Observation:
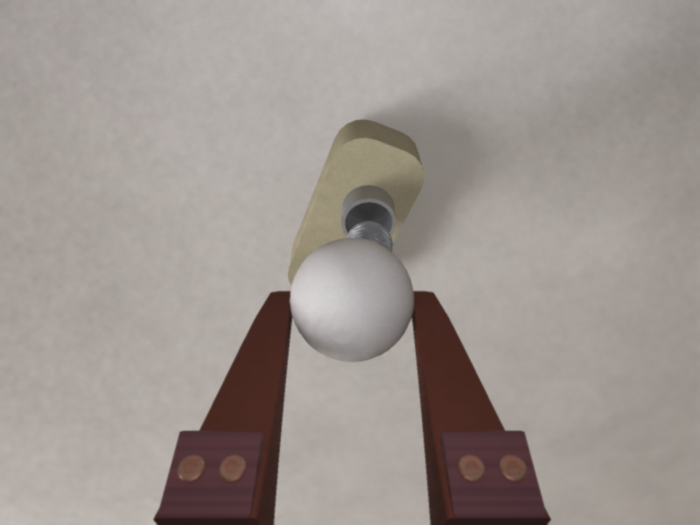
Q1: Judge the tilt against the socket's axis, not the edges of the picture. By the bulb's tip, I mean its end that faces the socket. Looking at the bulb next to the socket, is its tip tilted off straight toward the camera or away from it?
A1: Its tip is tilted off away from the camera.
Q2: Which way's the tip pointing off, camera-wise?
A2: Away from the camera.
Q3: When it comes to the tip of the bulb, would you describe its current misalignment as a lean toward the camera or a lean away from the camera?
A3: Away
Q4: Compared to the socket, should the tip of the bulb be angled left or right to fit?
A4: Left.
